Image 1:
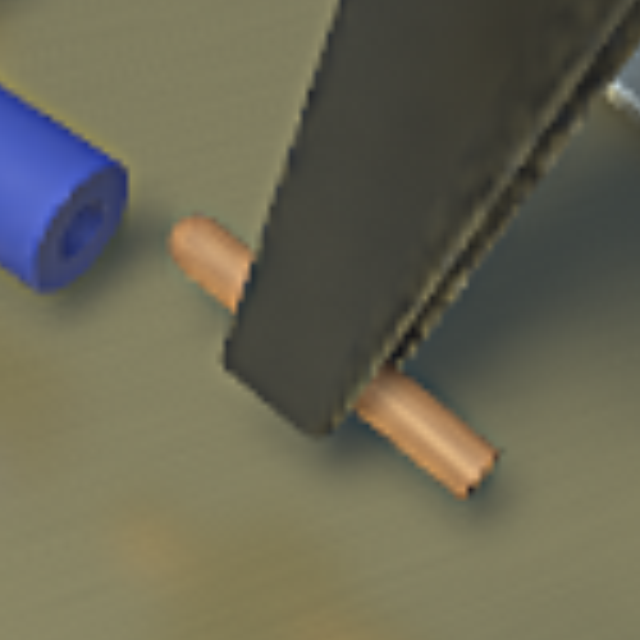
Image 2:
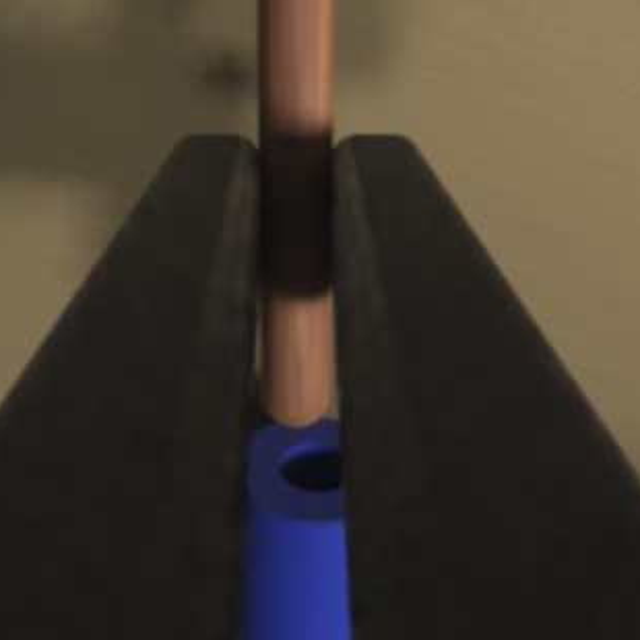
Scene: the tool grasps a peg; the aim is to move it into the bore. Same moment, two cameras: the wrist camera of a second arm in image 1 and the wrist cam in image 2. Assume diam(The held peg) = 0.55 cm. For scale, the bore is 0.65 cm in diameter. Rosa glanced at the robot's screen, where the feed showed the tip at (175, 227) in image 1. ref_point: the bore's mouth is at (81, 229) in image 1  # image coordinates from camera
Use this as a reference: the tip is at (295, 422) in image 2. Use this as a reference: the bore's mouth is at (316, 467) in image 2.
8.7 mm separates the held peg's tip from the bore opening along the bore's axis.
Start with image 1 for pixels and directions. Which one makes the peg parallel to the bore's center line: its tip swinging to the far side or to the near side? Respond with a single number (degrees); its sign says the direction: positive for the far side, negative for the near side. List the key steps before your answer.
If it were straight, the peg would be seen about 68° from end-on
It's seen about 77° from end-on
Its rear end leans 77 - 68 = 9° to the far side, so its tip points to the near side
=> 9
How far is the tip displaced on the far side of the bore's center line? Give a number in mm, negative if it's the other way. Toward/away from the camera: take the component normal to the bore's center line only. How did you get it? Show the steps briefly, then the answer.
Image 1: tip at (175, 227), bore at (81, 229)
Image 2: tip at (295, 422), bore at (316, 467)
Let g be the gap along the axis, d the offset away from image 1's camera, and s the offset downward in image 1
s ≈ -5.1 mm
In image 1 it looks 7.0 mm out along the axis: 0.92 g + 0.4 d = 7.0
In image 2 it looks -1.9 mm across the axis (right is positive): -0.72 d + 0.7 s = -1.9
Solving: g = 8.6 mm, d = -2.3 mm
=> -2.3
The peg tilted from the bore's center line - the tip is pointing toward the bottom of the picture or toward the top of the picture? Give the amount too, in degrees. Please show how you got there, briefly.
Tip at (175, 227)
30 mm back along its center line: (428, 432)
If it were straight, that would be at (437, 403)
The difference has a component of 28.5 px toward the bottom of the picture
At about 11.18 px/mm, that's 28.5 / 11.18 = 2.5 mm
Its rear end leans asin(2.5 / 30) = 5° that way, so its tip points toward the top of the picture
=> Up, 5°
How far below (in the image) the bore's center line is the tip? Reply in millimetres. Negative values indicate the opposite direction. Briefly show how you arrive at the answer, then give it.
Tip at (175, 227), bore at (81, 229)
Gap along the axis ≈ 8.7 mm
Pushed straight in, it lands at (103, 179)
Its miss has a component of 54.1 px toward the top of the picture
Scale that way ≈ 10.66 px/mm
Offset = 54.1 / 10.66 = 5.1 mm
=> -5.1
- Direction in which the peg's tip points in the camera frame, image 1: [-0.74, -0.65, 0.21]
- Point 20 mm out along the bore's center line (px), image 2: (328, 267)
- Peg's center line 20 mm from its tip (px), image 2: (295, 183)
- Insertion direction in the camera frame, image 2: [-0.04, 0.86, 0.51]
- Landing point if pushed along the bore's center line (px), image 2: (291, 507)
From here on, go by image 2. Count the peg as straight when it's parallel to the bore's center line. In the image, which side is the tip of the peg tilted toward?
Right
